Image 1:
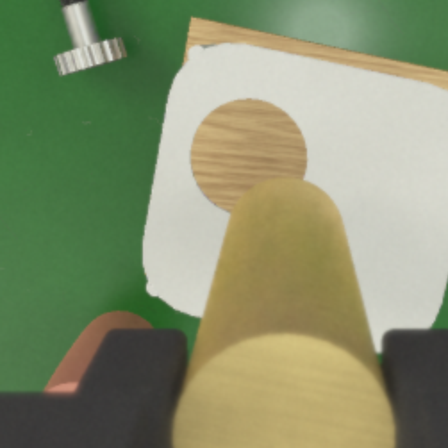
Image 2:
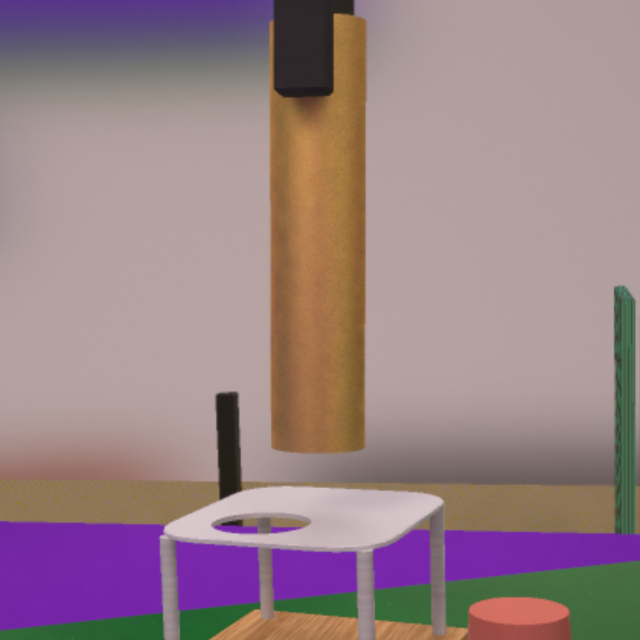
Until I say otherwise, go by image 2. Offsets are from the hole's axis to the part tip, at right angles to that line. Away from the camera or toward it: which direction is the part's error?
Away from the camera.
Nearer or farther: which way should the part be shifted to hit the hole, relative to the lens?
Nearer
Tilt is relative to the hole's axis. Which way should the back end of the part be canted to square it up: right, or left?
It should be canted left.
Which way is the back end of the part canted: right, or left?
It's canted right.
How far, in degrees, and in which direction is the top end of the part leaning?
2° to the right
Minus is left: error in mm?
19.0 mm
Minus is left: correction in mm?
-19.0 mm
